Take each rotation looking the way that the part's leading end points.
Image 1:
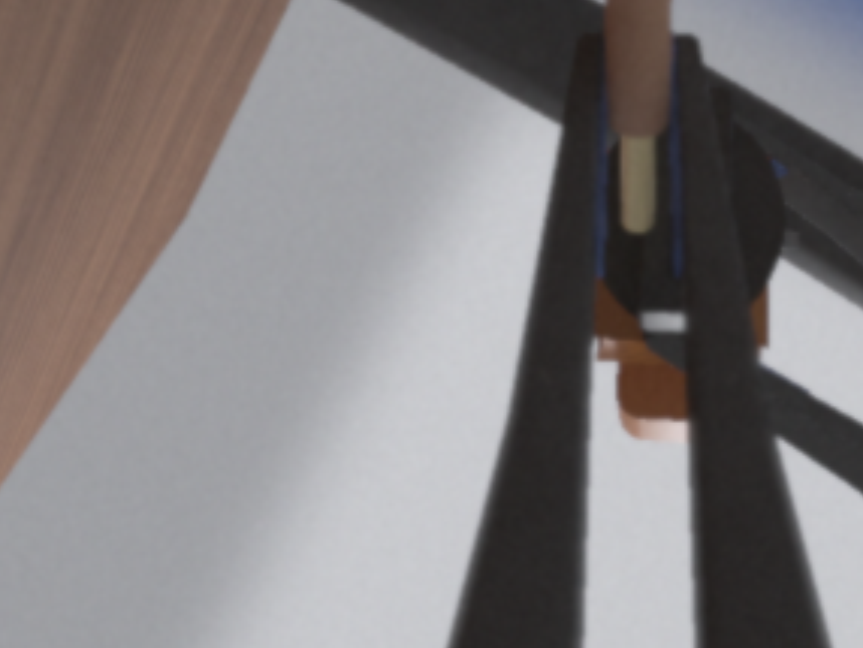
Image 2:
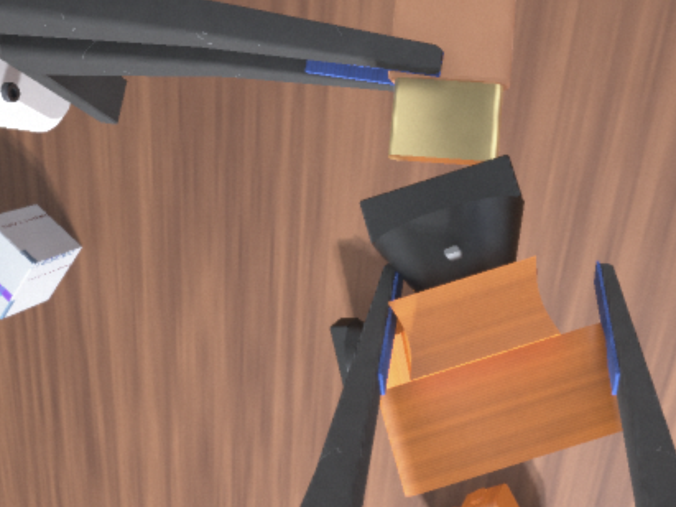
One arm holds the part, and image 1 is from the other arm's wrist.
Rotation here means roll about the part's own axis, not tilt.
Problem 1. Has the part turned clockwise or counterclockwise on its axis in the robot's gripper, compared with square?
Counterclockwise
